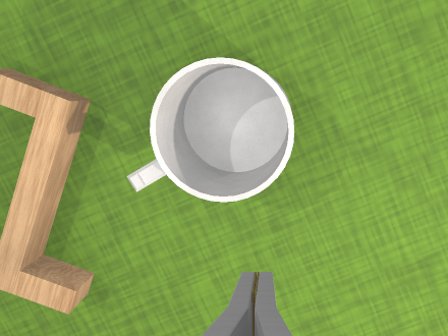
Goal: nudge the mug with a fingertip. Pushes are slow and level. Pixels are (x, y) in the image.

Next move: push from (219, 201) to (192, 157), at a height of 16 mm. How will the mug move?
It slides, and turns clockwise by about 15° (seen from above).
